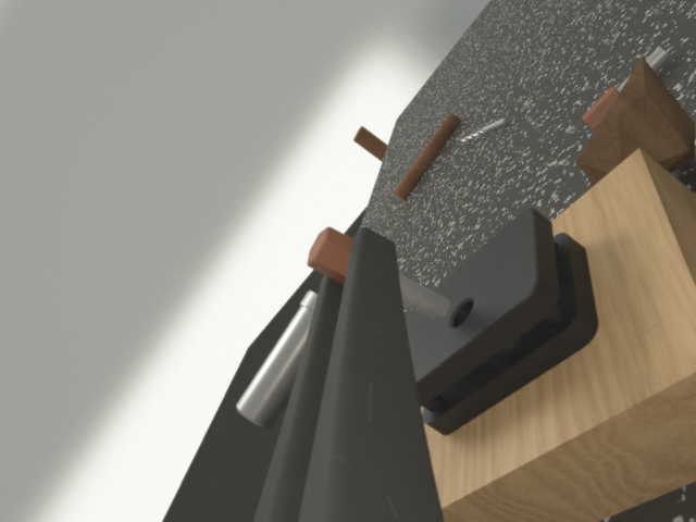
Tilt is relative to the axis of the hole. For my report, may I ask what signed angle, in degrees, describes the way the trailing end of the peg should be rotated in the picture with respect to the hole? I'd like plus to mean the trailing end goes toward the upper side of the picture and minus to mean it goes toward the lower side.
+7°
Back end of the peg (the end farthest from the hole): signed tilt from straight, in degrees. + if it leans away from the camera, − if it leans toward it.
-6°
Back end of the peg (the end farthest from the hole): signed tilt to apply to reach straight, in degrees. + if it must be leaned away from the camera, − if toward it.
6°
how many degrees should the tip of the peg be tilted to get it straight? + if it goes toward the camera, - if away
+6°
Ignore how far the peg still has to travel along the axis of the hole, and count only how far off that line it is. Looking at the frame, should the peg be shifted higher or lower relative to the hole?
Higher
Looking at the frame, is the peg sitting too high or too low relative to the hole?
Too low
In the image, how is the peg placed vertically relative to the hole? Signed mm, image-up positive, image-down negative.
-2.1 mm
